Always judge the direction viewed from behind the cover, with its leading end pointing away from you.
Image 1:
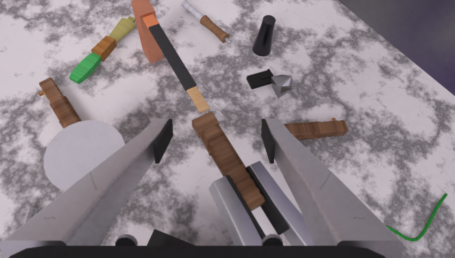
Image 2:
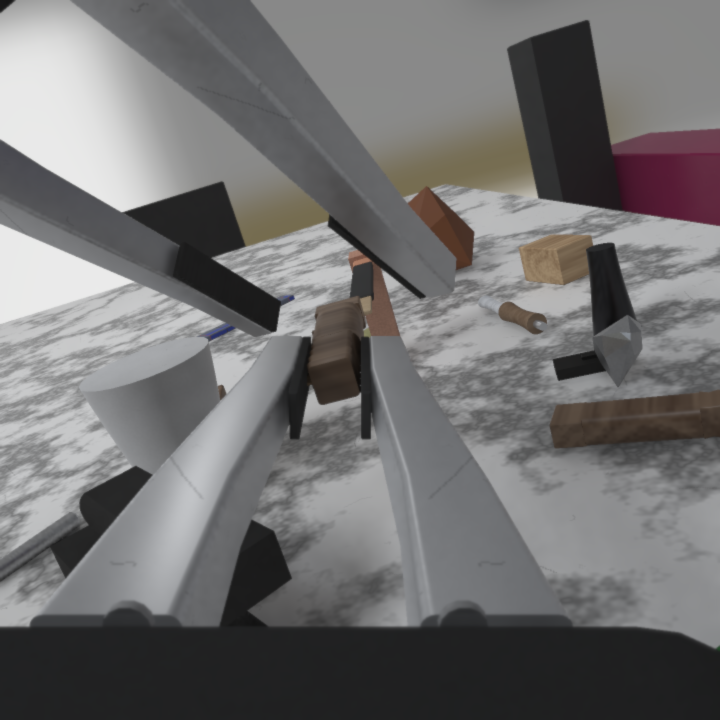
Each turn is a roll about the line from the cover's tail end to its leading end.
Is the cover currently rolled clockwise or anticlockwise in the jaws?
Anticlockwise
